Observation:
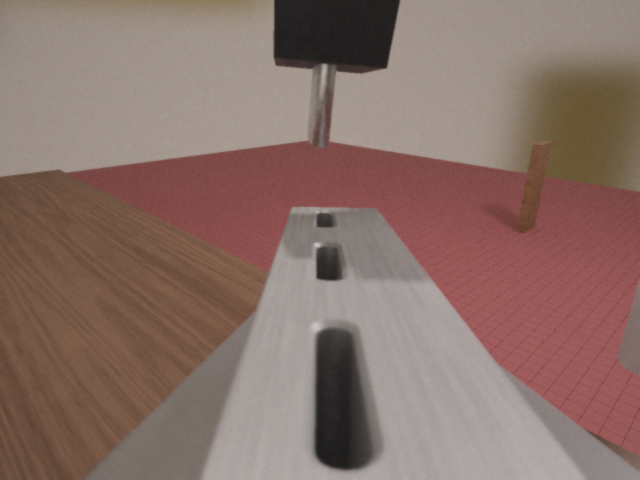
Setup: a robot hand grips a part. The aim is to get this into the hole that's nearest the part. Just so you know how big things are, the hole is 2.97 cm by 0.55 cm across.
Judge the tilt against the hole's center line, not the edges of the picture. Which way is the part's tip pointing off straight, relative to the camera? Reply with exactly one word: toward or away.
away

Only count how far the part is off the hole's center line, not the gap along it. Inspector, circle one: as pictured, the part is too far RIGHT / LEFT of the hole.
Left

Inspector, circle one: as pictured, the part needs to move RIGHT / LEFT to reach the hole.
Right

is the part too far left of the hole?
yes

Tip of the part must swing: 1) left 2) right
2
